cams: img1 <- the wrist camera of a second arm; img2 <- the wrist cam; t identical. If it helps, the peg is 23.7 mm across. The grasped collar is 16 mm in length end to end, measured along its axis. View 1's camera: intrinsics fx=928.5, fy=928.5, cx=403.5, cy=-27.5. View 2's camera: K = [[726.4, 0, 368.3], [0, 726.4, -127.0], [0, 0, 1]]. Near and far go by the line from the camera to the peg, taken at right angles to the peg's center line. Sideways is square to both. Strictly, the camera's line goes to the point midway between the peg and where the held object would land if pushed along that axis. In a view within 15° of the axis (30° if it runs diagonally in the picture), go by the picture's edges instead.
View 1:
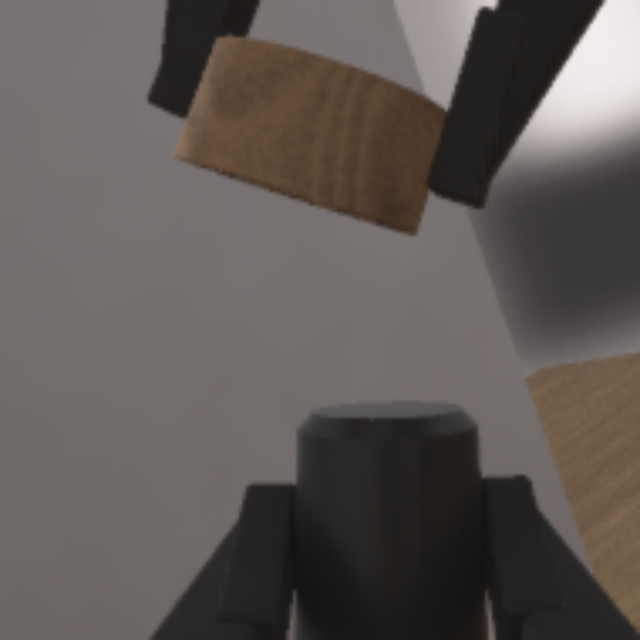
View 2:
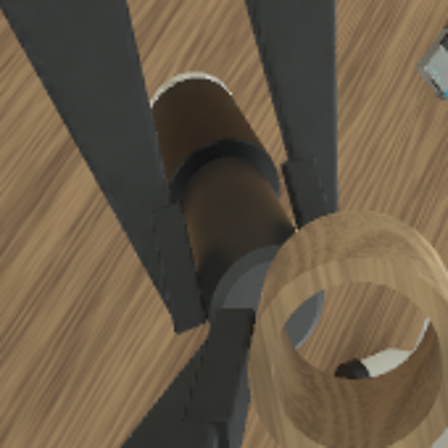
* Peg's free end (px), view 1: [387, 409]
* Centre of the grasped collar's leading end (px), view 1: [294, 197]
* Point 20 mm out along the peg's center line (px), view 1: [384, 249]
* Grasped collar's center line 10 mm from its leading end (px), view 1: [319, 122]
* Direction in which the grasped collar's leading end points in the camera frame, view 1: [-0.30, 0.91, -0.27]
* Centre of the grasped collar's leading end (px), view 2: [356, 304]
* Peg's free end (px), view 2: [270, 310]
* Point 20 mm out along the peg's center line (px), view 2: [296, 373]
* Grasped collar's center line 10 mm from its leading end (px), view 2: [357, 342]
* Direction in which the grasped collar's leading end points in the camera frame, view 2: [-0.03, 0.00, 1.00]
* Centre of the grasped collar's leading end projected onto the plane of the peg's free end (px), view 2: [313, 235]
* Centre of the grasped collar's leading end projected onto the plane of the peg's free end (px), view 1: [291, 422]

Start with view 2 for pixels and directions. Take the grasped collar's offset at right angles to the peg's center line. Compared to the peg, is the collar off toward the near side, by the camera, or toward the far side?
Toward the near side, 8 mm.

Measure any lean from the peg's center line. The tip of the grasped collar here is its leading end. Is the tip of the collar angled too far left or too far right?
Too far right

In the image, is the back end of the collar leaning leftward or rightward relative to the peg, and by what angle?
Leftward, 17°

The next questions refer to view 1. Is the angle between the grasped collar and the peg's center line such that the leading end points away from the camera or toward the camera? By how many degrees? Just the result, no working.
4 deg away

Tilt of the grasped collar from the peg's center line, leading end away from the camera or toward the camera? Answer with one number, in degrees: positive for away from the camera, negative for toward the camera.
4

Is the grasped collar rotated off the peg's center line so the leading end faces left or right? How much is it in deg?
19 deg left

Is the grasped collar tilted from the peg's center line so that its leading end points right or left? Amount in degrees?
19 deg left

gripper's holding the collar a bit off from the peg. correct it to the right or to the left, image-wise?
to the right

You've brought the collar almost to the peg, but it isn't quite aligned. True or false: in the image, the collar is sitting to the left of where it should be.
True
